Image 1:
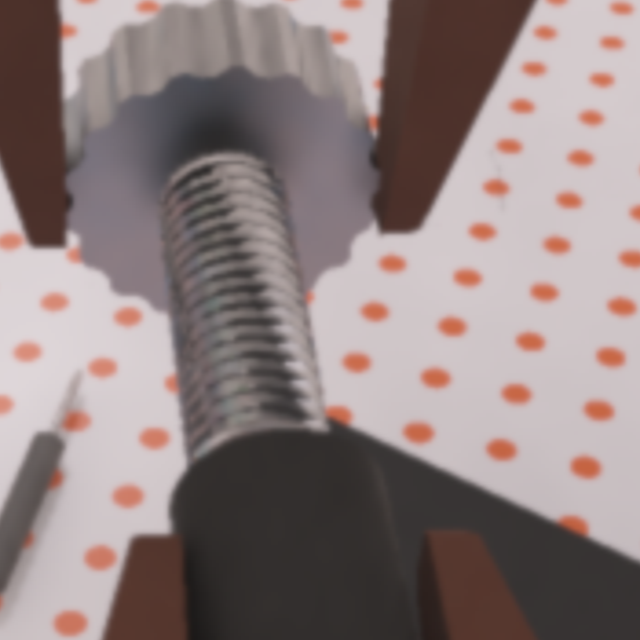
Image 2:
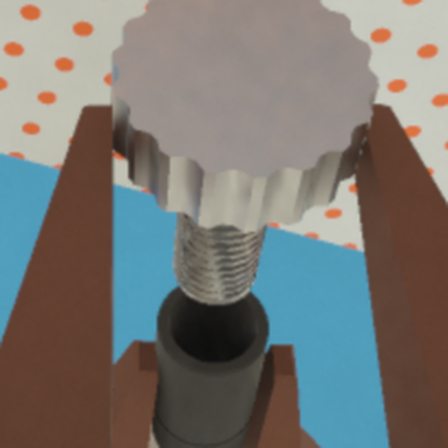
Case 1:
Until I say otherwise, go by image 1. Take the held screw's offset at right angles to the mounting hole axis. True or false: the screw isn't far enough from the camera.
False
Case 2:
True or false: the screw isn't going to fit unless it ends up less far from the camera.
True
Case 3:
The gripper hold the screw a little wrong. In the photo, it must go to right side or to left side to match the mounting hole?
Right side
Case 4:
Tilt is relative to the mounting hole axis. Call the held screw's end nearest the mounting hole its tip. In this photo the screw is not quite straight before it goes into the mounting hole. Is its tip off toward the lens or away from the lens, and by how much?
Away from the lens, 2°
